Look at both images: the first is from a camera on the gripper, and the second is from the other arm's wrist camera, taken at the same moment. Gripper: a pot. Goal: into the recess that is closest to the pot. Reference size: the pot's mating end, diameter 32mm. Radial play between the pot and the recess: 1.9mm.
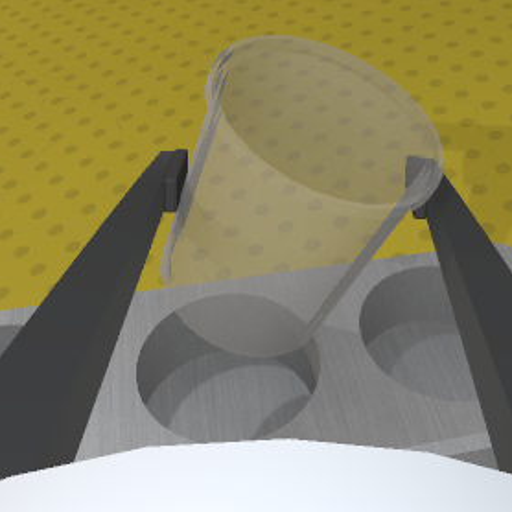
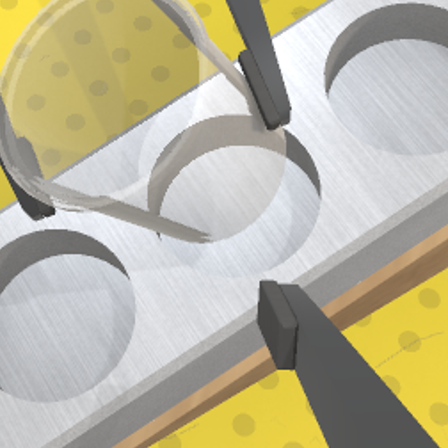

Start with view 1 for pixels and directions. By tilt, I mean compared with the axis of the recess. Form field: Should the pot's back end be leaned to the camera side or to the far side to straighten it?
The back end should be leaned 6° to the far side.
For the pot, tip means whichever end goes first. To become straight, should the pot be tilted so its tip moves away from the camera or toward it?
It should be tilted so its tip moves toward the camera.
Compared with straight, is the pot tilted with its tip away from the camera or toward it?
It's tilted with its tip away from the camera.
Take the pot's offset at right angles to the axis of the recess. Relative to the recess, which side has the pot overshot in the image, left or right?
Right
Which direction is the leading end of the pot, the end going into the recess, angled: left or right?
left
